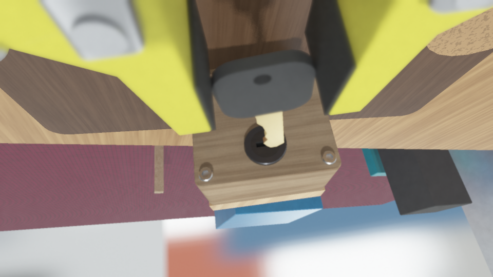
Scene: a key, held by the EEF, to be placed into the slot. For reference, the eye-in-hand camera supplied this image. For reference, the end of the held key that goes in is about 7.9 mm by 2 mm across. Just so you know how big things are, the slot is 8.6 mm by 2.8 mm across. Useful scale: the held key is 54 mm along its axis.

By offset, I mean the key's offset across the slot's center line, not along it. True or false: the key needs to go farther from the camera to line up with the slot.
True

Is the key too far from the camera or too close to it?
Too close to the camera, by 10 mm.

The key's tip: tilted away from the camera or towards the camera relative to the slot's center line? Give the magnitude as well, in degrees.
6° away

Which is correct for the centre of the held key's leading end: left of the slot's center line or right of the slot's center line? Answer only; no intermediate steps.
Right

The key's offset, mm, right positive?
3 mm
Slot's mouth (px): (265, 143)
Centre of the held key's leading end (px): (273, 144)
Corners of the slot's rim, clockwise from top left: (255, 142), (273, 139), (274, 145), (256, 147)
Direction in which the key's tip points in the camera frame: [0.14, 0.32, 0.94]
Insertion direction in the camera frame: [0.04, 0.41, 0.91]
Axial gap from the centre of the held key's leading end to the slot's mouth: 23 mm
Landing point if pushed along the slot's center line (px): (271, 164)
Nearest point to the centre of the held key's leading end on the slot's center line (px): (266, 120)
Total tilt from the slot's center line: 8°
